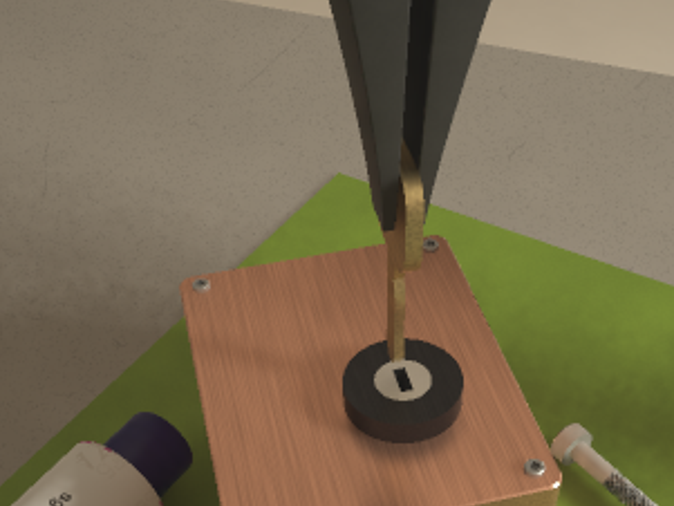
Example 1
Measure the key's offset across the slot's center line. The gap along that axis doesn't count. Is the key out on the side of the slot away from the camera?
Yes
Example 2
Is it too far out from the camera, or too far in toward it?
Too far out from the camera, 2.7 mm.
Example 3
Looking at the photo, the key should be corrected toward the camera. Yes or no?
Yes
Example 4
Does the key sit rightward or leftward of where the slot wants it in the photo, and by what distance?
Leftward, 1.7 mm
